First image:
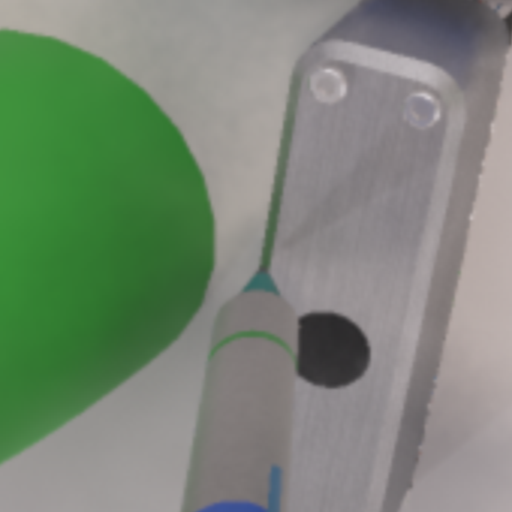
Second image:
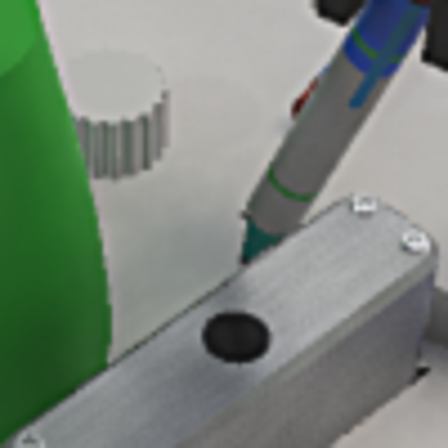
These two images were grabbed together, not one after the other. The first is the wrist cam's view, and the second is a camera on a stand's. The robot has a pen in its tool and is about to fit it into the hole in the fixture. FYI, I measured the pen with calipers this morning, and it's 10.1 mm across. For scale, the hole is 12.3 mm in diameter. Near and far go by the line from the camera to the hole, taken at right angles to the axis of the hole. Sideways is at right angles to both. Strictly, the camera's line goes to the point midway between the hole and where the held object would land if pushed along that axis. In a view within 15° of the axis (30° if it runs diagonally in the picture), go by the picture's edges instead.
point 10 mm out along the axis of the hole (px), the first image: x=304, y=387
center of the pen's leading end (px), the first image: x=263, y=269
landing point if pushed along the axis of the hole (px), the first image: x=268, y=262
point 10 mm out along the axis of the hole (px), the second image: x=240, y=299
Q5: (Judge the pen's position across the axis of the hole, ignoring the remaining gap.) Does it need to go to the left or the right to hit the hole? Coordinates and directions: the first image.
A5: right
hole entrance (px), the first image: x=327, y=350
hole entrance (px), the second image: x=236, y=337
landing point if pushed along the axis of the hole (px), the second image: x=240, y=272
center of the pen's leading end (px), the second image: x=241, y=264
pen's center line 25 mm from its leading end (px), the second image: x=290, y=185
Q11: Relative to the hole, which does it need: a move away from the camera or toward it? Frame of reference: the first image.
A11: away
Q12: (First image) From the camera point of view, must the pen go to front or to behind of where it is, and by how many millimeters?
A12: To behind, 7.0 mm
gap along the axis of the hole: 2.2 mm
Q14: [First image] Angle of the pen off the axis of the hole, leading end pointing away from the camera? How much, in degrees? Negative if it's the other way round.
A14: 10
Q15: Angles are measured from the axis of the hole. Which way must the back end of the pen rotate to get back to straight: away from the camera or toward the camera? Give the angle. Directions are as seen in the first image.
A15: Away from the camera, 10°
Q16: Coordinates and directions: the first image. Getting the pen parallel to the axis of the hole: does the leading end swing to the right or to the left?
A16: right
